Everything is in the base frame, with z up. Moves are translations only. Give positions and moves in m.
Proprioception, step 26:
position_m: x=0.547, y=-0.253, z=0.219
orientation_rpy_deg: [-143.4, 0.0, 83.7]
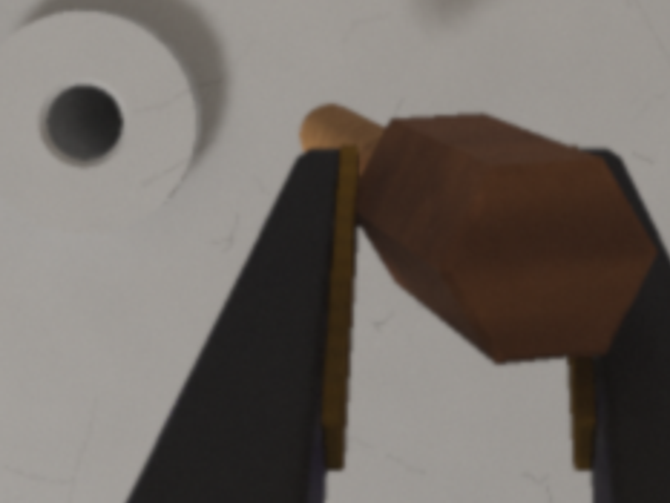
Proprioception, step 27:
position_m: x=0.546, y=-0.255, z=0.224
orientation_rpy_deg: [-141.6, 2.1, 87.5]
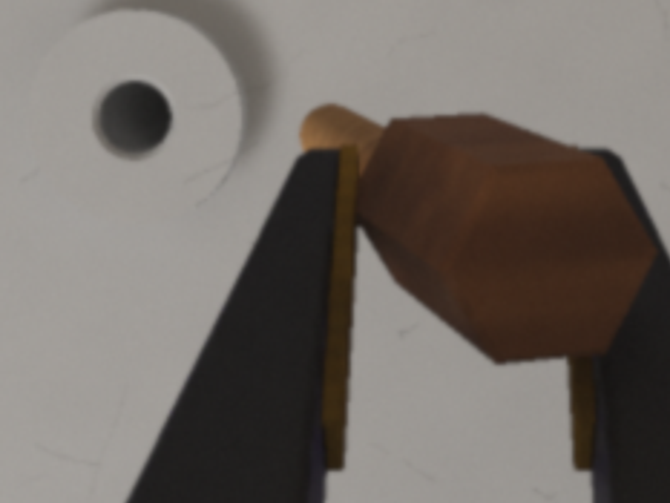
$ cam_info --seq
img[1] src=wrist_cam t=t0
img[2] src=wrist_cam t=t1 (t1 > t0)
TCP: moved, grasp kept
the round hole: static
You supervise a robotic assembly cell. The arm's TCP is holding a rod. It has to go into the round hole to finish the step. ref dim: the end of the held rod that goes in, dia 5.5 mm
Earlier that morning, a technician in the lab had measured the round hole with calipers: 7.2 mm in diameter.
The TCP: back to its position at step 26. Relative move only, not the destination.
x=0.001, y=0.002, z=-0.005
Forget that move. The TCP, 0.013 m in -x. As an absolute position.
x=0.533, y=-0.255, z=0.224
